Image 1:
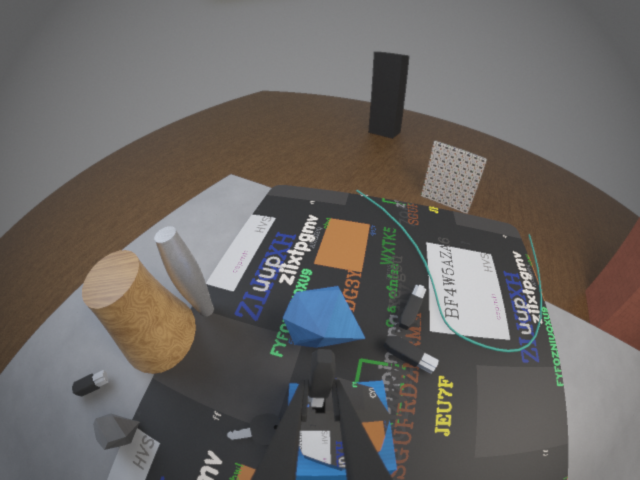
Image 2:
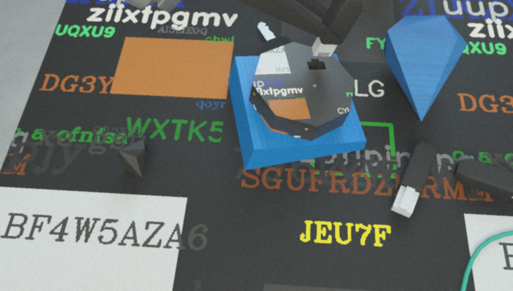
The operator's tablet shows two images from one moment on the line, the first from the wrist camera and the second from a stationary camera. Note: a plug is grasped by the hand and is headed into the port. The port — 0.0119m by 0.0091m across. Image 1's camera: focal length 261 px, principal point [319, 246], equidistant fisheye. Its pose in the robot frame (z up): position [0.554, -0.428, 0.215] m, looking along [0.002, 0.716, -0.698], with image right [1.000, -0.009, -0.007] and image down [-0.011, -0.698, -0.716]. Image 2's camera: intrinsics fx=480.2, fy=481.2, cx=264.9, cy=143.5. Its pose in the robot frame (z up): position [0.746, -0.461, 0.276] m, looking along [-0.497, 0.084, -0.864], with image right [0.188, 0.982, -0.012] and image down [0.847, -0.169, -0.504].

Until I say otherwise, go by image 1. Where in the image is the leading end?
[316, 399]
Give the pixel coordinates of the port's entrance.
[320, 405]
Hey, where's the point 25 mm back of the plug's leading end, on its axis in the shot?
[320, 380]
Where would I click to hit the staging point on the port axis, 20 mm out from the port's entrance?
[320, 394]
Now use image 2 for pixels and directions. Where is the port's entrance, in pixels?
[316, 65]
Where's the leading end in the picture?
[321, 52]
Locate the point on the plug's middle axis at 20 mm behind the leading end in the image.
[332, 31]
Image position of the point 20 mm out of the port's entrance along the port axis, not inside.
[325, 43]
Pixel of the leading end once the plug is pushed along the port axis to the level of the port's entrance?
[317, 62]
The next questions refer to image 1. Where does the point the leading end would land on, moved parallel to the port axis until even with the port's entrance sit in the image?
[317, 404]
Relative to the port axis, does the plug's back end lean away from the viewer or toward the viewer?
Away
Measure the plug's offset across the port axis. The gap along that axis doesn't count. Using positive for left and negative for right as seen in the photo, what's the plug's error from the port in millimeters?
+2.2 mm
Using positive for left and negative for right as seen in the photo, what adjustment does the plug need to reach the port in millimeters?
-2.2 mm
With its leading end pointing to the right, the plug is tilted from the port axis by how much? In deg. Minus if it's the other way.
-5
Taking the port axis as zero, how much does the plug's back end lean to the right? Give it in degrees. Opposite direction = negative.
5
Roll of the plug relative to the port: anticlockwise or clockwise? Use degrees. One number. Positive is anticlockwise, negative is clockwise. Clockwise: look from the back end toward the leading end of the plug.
0
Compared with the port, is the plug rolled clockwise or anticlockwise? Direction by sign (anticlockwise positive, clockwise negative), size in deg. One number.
0
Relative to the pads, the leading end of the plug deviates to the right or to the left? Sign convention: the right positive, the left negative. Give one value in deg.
-5
